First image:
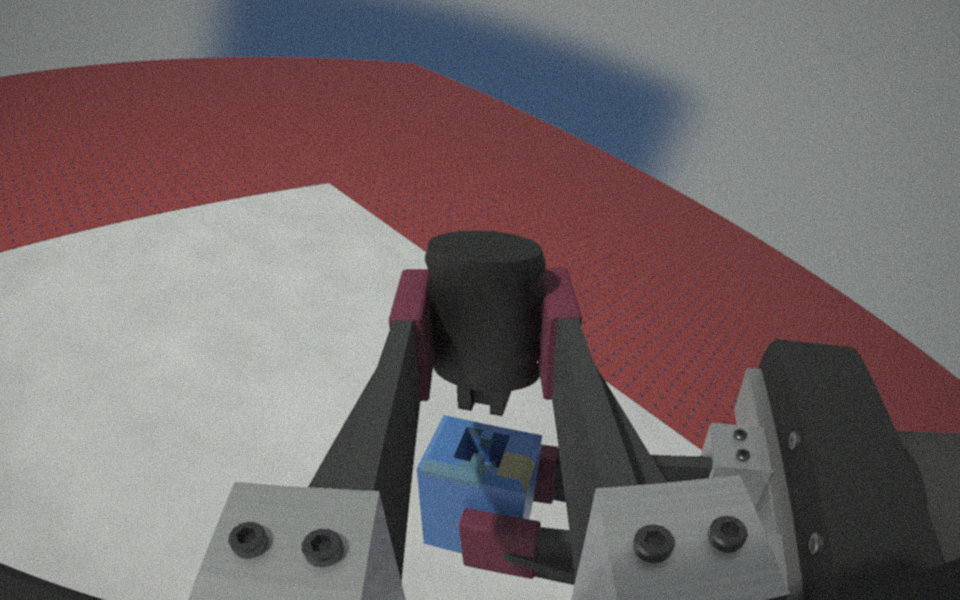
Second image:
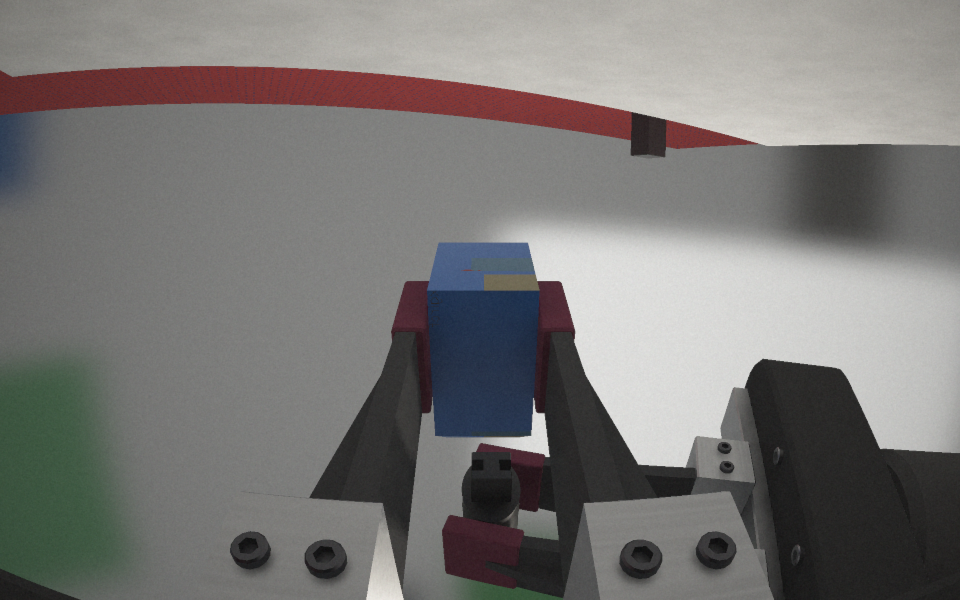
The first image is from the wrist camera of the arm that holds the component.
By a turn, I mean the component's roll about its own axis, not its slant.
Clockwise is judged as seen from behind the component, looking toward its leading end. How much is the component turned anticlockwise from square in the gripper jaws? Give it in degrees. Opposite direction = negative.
-15
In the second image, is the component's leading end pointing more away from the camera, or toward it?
toward
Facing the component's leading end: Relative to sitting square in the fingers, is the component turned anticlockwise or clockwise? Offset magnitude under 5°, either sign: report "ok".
anticlockwise
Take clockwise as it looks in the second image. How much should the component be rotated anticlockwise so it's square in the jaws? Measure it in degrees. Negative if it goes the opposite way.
-15
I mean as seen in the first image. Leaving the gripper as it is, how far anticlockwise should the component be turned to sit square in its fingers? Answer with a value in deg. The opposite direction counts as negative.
15
